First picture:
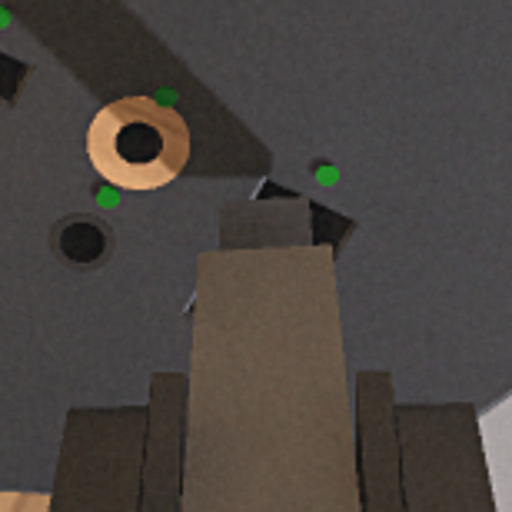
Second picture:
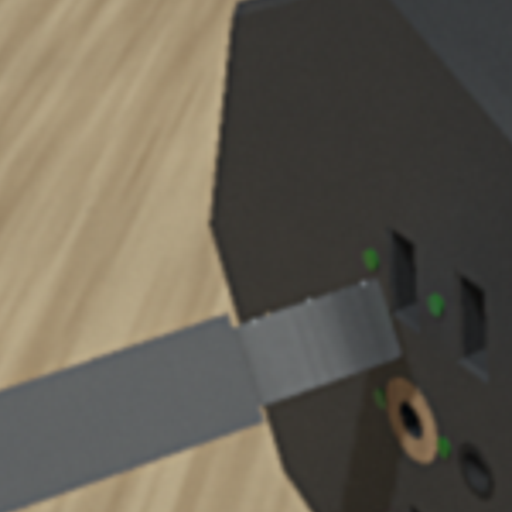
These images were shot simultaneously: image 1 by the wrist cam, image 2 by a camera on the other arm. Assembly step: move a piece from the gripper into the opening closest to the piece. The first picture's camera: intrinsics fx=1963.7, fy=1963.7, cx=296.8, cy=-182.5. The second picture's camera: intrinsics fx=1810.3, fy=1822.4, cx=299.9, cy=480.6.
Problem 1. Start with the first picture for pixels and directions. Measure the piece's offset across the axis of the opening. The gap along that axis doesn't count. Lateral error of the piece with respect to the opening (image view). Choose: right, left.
Left

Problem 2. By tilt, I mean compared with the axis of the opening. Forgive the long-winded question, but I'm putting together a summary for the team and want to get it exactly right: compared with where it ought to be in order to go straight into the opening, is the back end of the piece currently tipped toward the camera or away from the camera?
Toward

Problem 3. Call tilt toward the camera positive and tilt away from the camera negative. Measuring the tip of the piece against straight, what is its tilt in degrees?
-9°

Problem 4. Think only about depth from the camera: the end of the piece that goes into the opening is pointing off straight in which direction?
Away from the camera

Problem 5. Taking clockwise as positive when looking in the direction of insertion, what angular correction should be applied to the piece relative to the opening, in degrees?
31°

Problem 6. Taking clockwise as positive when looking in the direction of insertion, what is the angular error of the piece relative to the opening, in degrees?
-31°

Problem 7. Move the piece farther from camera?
Yes

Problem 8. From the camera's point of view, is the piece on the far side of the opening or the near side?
The near side
